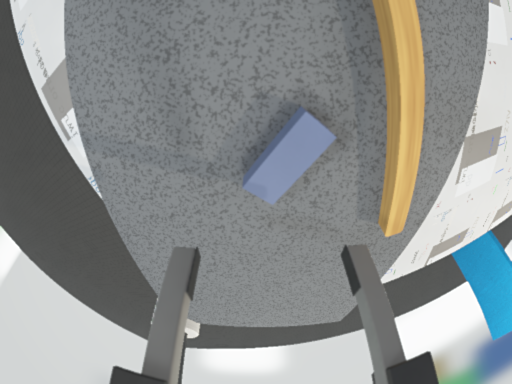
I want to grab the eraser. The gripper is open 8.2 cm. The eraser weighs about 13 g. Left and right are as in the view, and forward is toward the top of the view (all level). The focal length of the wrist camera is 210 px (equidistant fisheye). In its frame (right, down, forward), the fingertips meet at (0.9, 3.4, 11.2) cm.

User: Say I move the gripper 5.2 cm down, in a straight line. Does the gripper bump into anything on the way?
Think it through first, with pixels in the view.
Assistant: Path of the gripper's tip: (273, 253) to (268, 195)
Height above the table: 4.4 cm to -0.8 cm
After 4.4 cm, a finger hits the table at (209, 196).
Answer: Yes

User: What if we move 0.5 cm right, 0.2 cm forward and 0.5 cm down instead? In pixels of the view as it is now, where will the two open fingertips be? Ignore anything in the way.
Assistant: (208, 242) and (348, 240)

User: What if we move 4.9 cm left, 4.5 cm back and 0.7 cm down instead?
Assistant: (154, 274) and (257, 281)
